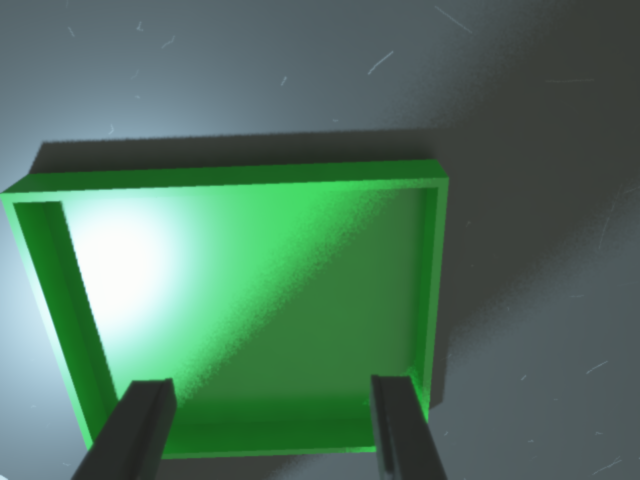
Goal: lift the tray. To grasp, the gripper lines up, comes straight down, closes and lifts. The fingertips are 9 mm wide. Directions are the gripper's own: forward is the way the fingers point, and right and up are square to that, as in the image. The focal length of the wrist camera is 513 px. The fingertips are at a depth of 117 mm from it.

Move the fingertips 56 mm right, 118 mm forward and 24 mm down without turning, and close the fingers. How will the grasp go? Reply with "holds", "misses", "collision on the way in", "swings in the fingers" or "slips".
holds

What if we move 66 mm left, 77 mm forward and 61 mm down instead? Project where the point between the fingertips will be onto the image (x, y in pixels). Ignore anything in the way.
(132, 370)

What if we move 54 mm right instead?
(510, 385)

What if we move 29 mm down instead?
(278, 476)
